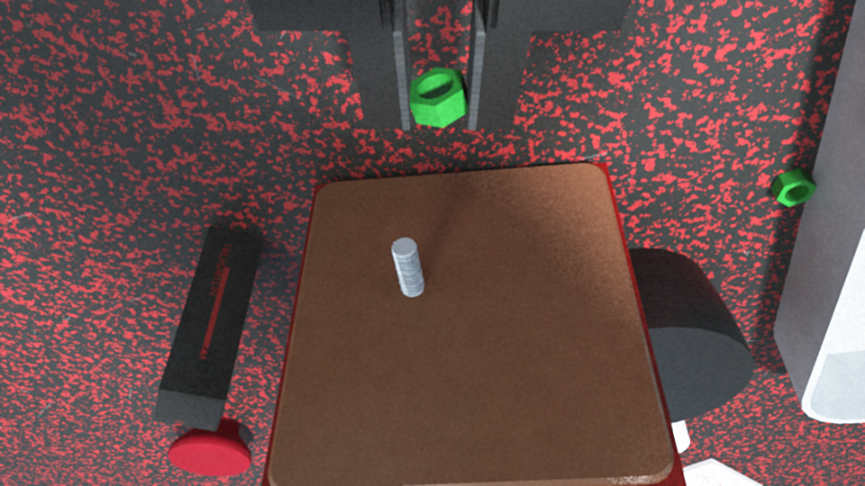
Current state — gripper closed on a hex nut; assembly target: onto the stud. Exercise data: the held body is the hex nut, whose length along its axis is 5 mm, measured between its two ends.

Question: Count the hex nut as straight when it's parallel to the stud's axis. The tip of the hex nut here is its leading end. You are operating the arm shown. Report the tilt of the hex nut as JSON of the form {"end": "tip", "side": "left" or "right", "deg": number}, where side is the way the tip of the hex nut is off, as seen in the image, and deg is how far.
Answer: {"end": "tip", "side": "right", "deg": 10}
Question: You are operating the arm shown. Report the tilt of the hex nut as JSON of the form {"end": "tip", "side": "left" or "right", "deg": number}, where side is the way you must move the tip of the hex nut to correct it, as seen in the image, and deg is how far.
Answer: {"end": "tip", "side": "left", "deg": 10}
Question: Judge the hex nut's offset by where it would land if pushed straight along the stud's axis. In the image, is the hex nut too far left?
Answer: No
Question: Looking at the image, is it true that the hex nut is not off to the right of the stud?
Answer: No
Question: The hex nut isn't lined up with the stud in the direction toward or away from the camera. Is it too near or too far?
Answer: Too near
